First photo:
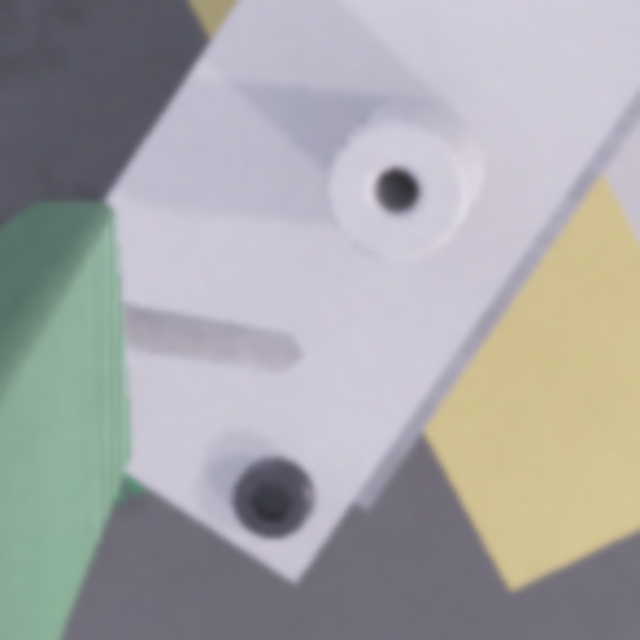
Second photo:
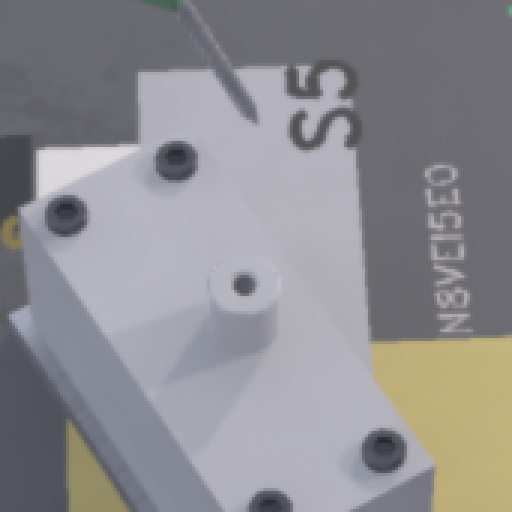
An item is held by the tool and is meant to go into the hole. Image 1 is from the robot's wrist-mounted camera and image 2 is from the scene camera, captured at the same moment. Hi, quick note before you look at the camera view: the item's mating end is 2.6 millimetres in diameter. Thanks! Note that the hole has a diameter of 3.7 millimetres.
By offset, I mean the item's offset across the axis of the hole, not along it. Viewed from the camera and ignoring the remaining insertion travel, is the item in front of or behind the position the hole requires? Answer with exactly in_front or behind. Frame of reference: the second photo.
in_front
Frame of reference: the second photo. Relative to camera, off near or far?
Near
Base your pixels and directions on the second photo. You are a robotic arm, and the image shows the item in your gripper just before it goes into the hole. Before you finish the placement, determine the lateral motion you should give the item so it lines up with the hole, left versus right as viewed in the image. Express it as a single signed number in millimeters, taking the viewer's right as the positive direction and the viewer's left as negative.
-2.3 mm
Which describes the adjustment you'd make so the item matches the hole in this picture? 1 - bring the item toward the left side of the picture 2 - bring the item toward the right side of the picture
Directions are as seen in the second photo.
1
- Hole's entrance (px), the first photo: [395, 191]
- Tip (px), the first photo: [301, 355]
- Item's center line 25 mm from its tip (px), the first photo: [152, 331]
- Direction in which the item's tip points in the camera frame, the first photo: [0.13, 0.10, 0.99]
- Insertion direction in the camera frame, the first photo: [-0.02, -0.20, 0.98]
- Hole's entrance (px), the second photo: [243, 284]
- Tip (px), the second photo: [258, 124]
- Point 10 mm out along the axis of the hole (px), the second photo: [243, 247]
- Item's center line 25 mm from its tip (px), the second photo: [193, 24]
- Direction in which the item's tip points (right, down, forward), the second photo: [0.33, 0.49, 0.80]
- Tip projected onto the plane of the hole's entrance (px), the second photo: [259, 288]
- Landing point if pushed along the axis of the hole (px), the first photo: [398, 222]
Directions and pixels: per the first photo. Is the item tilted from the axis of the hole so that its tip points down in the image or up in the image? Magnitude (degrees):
Down, 18°
